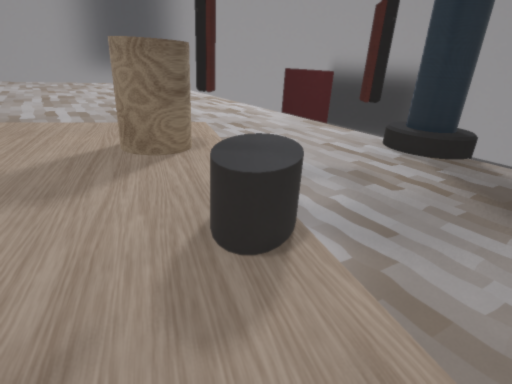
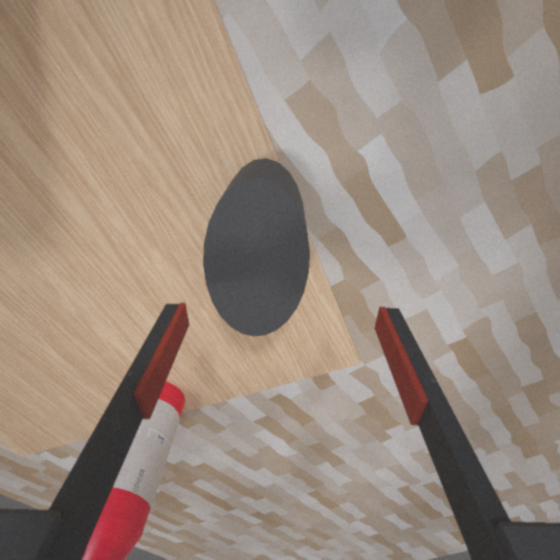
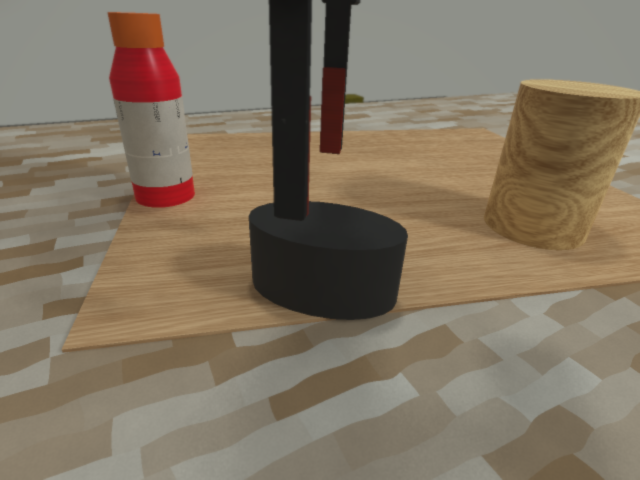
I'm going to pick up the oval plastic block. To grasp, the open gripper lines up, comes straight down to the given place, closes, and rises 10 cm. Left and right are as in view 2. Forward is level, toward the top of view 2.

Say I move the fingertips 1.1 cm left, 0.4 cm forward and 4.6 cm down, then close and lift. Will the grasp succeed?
Yes.

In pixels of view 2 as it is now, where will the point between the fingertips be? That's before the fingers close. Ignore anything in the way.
(259, 246)

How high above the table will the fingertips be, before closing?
1.6 cm

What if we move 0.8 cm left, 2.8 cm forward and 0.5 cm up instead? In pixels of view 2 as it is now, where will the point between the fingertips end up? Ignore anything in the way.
(253, 248)

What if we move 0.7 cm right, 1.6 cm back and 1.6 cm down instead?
(299, 321)

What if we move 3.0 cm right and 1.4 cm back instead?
(364, 345)

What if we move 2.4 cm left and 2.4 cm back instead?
(221, 364)

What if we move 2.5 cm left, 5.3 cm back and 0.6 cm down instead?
(225, 399)

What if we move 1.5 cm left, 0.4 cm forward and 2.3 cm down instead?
(245, 272)

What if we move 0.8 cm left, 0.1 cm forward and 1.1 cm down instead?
(261, 293)

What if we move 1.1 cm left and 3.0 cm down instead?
(257, 271)
